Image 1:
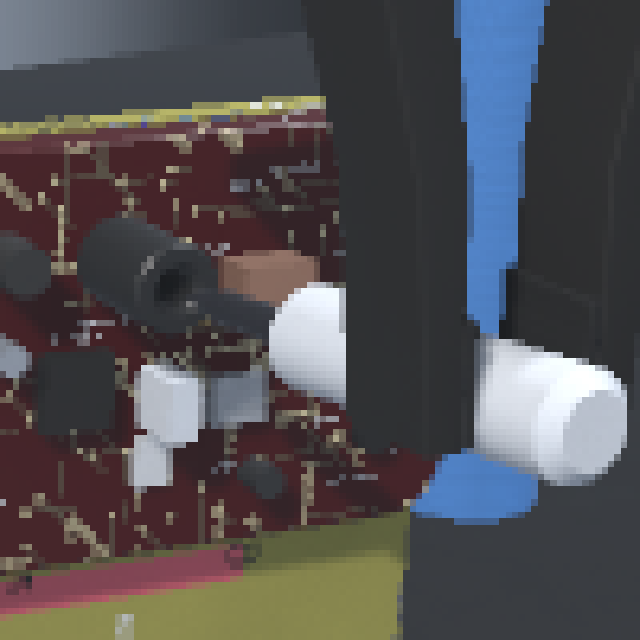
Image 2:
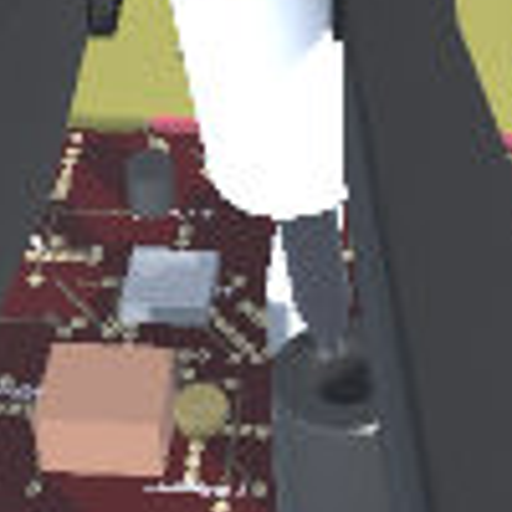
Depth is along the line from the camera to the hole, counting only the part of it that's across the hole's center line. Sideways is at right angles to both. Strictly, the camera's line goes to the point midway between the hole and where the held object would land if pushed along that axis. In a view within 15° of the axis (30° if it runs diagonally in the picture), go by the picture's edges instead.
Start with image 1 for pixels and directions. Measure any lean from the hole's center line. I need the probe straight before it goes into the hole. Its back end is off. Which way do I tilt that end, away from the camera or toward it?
Toward the camera.
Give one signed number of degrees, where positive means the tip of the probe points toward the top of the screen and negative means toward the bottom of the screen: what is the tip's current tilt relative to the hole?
-5
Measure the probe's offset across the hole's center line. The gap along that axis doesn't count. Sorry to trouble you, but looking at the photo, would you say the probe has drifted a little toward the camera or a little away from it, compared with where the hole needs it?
away
